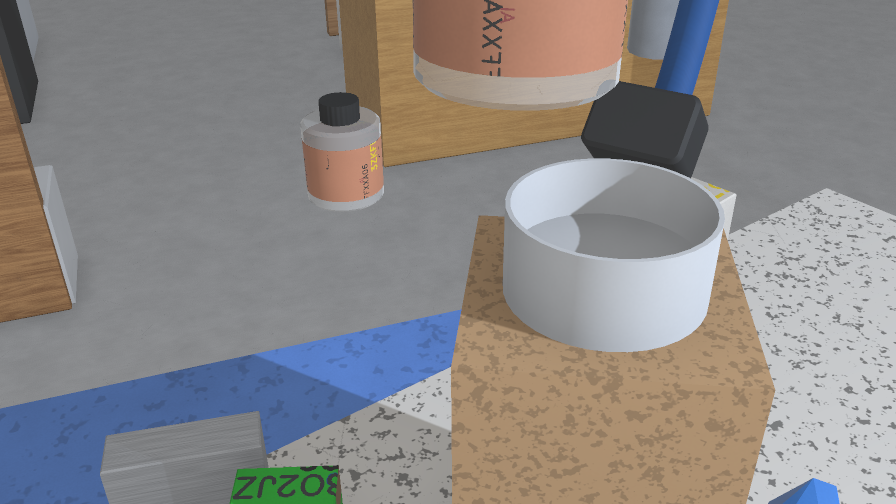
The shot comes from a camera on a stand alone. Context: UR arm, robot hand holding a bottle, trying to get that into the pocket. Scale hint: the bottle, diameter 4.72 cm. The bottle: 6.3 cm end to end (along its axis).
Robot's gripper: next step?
Tilt the bottle's rear end 3 deg to the near side, pivoting on its lower end. Shift the bottle 2.49 cm right and 0.42 cm to the near side. Then push it straight in.
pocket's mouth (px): (612, 204)
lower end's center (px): (515, 80)
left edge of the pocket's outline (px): (510, 198)
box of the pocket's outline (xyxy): [510, 160, 719, 258]
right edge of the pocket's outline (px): (718, 211)
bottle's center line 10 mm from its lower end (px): (517, 37)
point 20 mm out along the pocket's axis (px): (621, 127)
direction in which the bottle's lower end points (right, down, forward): [-0.01, 0.88, 0.47]
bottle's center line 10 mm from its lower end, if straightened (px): (516, 37)
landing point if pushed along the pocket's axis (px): (511, 190)
